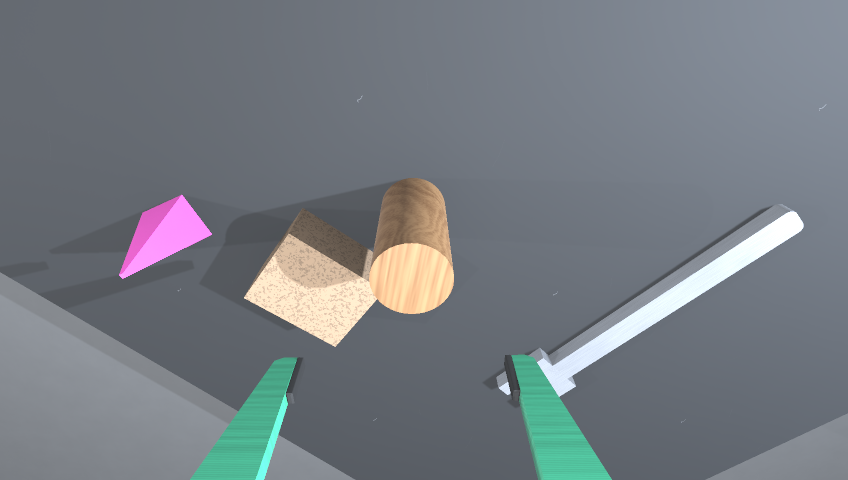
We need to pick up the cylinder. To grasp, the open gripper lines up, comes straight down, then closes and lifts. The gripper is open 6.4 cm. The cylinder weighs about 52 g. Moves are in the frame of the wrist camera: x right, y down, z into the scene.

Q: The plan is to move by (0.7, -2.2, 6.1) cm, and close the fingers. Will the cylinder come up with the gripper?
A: Yes
